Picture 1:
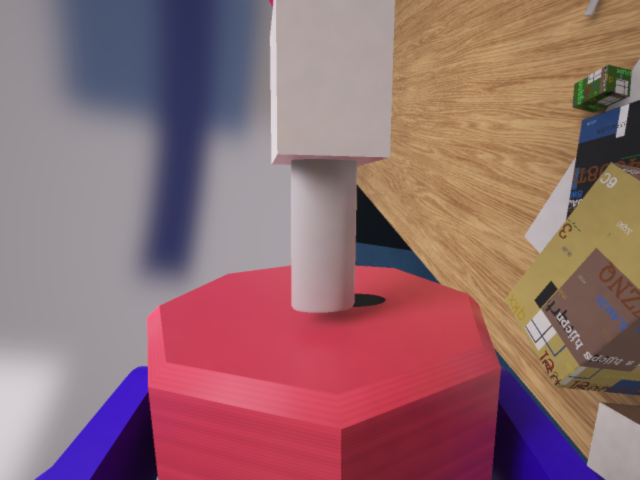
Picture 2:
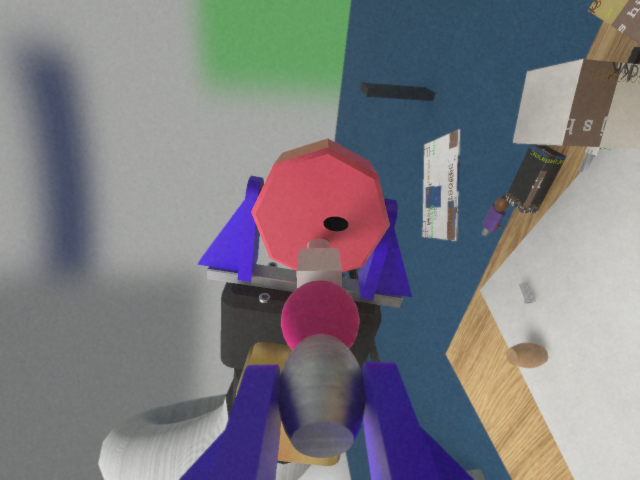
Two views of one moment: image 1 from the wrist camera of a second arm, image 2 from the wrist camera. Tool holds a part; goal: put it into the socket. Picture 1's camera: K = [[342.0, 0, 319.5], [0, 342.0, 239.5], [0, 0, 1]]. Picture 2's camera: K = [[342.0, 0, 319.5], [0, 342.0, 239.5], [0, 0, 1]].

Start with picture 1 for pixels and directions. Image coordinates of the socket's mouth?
(355, 299)

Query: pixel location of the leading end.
(323, 306)

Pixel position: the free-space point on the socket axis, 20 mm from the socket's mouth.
(356, 157)

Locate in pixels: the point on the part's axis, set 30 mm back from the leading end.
(325, 42)

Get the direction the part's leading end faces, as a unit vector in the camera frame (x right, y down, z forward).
[-0.01, 0.99, 0.13]

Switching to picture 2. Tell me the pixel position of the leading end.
(318, 244)

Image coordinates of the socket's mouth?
(335, 223)

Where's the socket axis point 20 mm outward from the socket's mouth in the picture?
(337, 248)

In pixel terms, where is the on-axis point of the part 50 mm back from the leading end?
(320, 330)

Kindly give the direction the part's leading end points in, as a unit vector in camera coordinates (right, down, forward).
[-0.01, -0.35, 0.94]

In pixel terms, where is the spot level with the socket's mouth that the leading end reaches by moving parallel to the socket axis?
(318, 241)

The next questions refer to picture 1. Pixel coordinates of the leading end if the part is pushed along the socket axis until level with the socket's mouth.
(323, 322)

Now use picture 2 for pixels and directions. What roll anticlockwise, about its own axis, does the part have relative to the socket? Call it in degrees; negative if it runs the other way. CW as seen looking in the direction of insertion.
+7

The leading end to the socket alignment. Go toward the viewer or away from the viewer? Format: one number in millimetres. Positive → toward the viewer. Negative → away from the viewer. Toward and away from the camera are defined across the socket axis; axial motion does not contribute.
+6.7

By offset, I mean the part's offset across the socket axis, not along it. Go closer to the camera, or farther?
Closer.

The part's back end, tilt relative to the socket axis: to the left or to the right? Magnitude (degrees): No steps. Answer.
Right, 2°

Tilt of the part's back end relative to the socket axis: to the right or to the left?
Right

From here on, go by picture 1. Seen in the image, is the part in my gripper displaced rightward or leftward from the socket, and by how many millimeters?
Leftward, 4.2 mm
